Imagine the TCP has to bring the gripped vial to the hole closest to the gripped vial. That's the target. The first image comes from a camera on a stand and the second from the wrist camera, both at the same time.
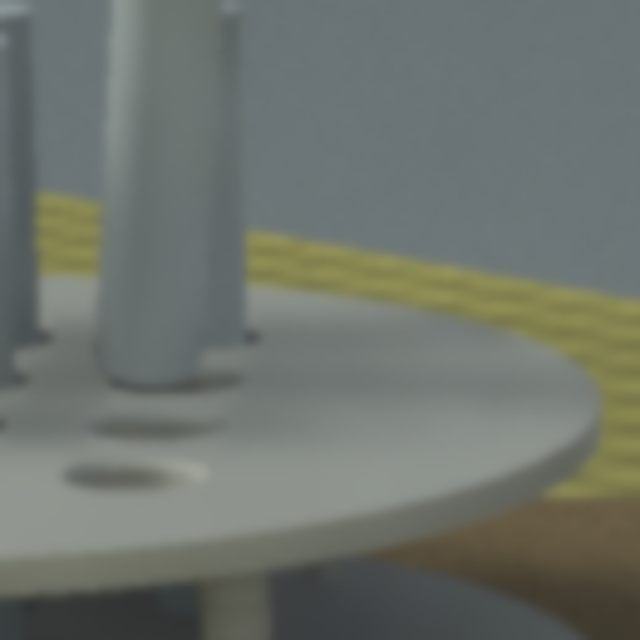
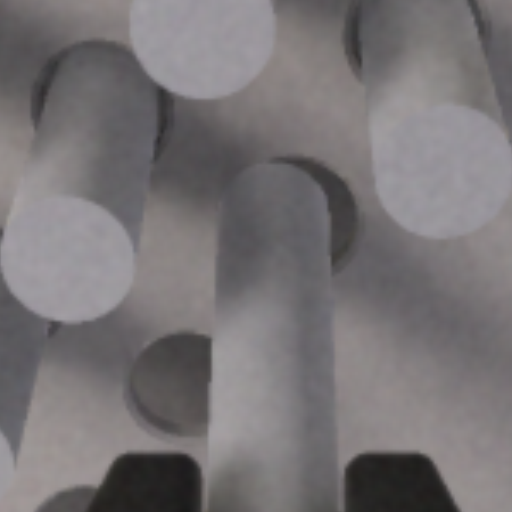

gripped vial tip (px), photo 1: [146, 369]
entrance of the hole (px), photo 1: [176, 380]
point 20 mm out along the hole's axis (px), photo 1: [170, 131]
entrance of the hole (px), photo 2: [295, 222]
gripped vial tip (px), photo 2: [273, 205]
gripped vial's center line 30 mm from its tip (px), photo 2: [273, 453]
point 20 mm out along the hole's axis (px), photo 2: [297, 336]
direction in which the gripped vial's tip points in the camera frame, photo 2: [0.00, -0.70, 0.71]
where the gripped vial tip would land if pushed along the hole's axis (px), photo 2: [273, 201]
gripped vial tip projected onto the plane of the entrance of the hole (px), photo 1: [147, 379]
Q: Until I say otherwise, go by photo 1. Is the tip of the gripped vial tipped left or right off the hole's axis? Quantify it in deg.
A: left, 4°
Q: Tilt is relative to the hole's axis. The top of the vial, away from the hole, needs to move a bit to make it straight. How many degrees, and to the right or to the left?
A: 4° to the left
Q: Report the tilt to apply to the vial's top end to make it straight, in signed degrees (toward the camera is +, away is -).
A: -9°
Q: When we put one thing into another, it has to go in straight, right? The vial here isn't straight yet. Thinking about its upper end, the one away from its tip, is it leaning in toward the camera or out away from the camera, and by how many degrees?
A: In toward the camera, 9 degrees.
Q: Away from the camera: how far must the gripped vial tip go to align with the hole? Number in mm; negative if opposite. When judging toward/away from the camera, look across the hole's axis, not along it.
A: -1
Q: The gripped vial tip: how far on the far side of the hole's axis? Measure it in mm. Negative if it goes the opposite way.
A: +1
